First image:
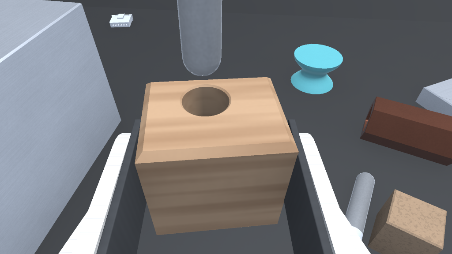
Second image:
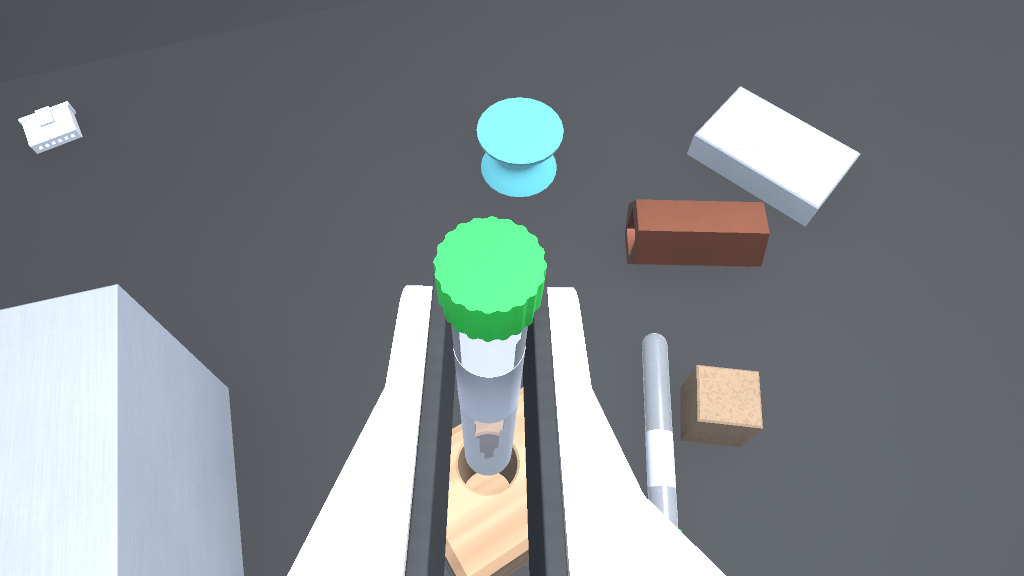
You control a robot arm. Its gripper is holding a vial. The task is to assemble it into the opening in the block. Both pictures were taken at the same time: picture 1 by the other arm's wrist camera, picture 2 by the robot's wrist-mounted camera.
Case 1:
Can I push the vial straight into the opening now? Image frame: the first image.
Yes. It's lined up and straight, so slide it straight in.
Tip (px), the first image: [202, 72]
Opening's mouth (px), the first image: [205, 99]
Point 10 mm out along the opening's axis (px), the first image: [204, 64]
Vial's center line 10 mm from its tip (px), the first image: [200, 30]
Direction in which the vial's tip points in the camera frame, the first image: [-0.02, 0.72, 0.70]
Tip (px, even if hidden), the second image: [488, 457]
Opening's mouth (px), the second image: [487, 462]
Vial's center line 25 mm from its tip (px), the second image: [488, 415]
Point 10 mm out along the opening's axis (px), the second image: [487, 449]
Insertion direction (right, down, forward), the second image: [-0.03, 0.48, 0.88]
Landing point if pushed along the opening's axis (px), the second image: [487, 468]
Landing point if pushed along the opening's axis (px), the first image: [203, 102]
